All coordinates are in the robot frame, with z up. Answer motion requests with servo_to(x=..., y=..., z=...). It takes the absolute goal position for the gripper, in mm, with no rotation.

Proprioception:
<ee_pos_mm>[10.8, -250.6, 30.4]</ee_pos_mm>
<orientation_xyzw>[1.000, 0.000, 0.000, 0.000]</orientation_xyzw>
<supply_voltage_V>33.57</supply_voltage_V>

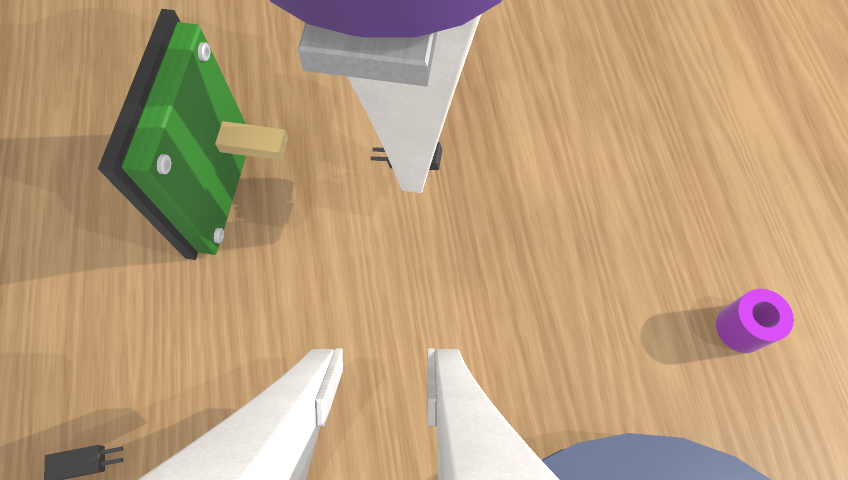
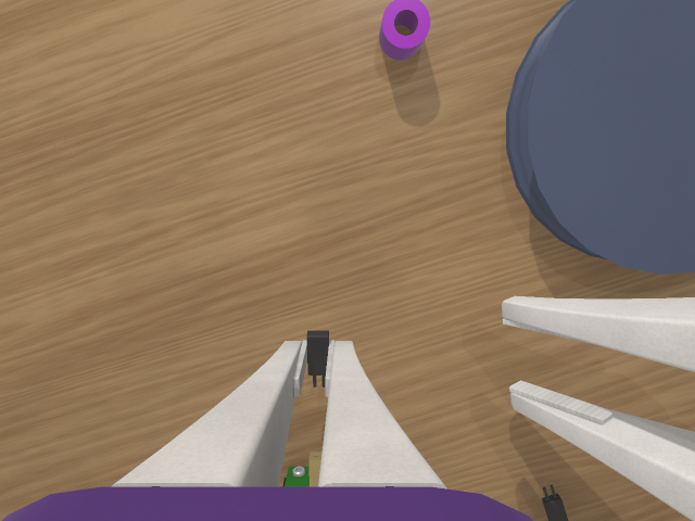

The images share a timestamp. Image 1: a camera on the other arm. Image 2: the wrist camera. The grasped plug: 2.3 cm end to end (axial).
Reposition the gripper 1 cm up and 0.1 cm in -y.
servo_to(x=10.8, y=-251.6, z=40.4)
